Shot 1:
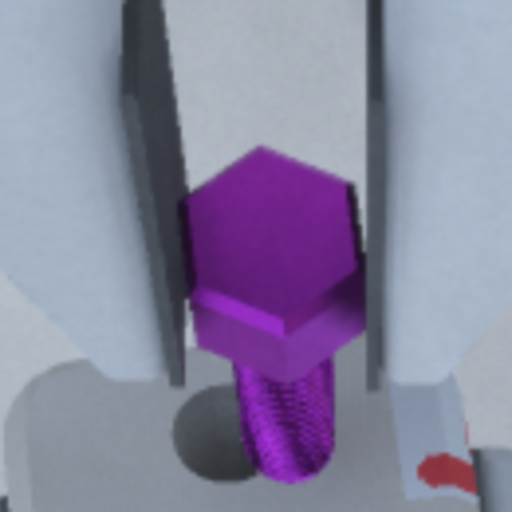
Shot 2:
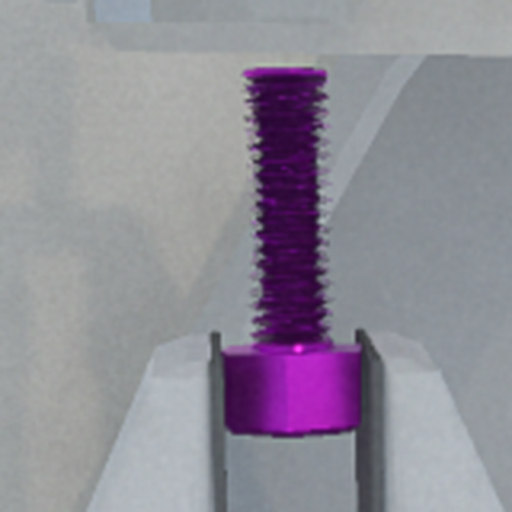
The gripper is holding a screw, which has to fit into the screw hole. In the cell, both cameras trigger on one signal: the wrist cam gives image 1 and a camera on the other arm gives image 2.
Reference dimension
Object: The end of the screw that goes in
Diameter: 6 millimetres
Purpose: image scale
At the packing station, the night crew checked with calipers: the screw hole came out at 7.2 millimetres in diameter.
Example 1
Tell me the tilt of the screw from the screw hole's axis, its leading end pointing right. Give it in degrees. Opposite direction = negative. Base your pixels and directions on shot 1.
+1
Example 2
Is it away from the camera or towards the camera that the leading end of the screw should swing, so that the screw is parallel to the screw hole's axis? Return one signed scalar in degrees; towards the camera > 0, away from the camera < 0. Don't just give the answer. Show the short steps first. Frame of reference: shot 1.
Leading end at [289, 442]
20 mm back along its center line: [275, 276]
If it were straight, that would be at [275, 240]
The difference has a component of 34.7 px towards the camera
At about 16.34 px/mm, that's 34.7 / 16.34 = 2.1 mm
Its rear end leans asin(2.1 / 20) = 6° that way, so its leading end points away from the camera
Final answer: +6
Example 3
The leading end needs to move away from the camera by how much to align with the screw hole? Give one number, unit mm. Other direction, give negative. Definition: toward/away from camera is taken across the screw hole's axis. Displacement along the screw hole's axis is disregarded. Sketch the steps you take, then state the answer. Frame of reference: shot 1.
Shot 1: leading end at [289, 442], screw hole at [227, 433]
Shot 2: leading end at [285, 70], screw hole at [344, 52]
Let g be the gap along the axis, d the offset away from shot 1's camera, and s the offset to the right in shot 1
s ≈ 3.9 mm
In shot 1 it looks -0.9 mm out along the axis: 0.52 g + 0.85 d - 0.02 s = -0.9
In shot 2 it looks 1.2 mm out along the axis: 1.0 g - 0.01 d = 1.2
Solving: g = 1.2 mm, d = -1.7 mm
Final answer: +1.7
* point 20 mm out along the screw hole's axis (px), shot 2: [347, 344]
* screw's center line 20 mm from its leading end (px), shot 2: [293, 370]
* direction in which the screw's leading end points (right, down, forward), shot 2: [-0.01, -0.98, -0.19]
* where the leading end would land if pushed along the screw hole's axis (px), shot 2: [285, 51]
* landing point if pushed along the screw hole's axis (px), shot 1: [290, 452]
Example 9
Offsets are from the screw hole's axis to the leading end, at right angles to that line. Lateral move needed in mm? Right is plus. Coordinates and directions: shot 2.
4.0 mm
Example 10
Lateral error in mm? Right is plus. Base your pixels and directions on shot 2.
-4.0 mm
